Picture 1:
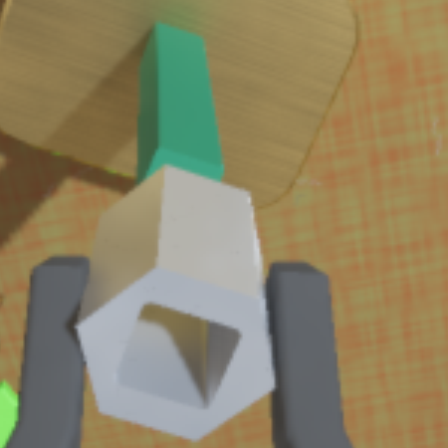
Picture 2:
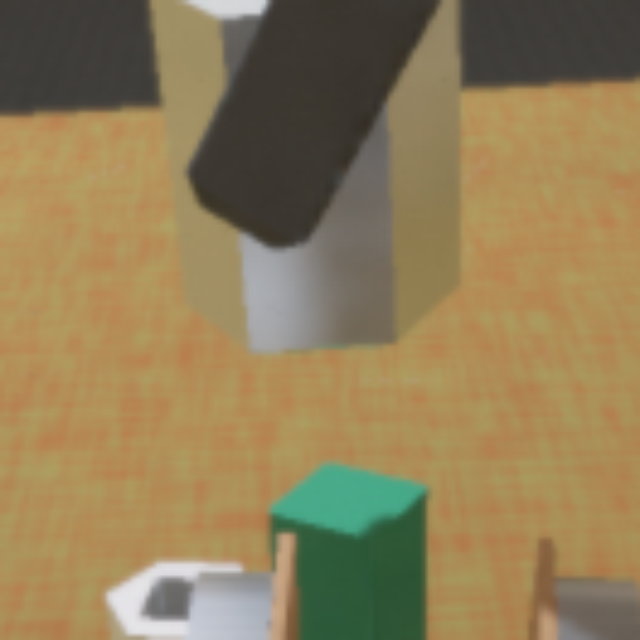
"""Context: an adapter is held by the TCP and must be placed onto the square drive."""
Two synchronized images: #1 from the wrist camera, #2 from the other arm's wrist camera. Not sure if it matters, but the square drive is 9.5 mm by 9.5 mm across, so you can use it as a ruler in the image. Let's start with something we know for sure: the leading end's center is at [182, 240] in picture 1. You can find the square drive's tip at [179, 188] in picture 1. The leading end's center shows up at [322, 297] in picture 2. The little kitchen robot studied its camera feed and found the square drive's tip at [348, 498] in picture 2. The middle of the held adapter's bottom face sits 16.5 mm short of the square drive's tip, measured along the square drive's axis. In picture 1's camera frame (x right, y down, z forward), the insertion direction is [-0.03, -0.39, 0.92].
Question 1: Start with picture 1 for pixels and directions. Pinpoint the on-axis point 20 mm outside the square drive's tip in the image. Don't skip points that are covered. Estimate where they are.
[184, 267]
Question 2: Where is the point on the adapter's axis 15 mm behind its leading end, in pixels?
[179, 312]
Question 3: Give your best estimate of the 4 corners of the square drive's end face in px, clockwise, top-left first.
[158, 146], [226, 168], [200, 228], [134, 207]
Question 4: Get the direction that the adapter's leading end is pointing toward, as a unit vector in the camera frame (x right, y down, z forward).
[0.02, -0.37, 0.93]
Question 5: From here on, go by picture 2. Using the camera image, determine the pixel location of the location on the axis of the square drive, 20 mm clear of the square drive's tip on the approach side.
[342, 250]
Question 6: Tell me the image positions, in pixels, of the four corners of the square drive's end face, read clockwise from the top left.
[264, 511], [326, 461], [431, 485], [371, 539]
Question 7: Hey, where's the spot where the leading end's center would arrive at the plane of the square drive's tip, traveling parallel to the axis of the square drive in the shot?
[328, 498]
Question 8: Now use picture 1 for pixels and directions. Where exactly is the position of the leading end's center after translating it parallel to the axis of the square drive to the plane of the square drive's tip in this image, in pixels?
[178, 177]
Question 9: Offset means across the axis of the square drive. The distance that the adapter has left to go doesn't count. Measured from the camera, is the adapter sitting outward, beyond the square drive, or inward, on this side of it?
Inward
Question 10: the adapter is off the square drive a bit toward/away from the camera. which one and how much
toward, 1.5 mm
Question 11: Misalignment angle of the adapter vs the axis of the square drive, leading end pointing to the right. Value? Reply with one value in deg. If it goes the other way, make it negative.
+3
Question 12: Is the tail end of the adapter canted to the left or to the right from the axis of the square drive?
Left
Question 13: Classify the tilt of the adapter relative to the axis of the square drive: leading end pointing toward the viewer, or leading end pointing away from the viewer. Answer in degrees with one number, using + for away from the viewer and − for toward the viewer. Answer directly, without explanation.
+1
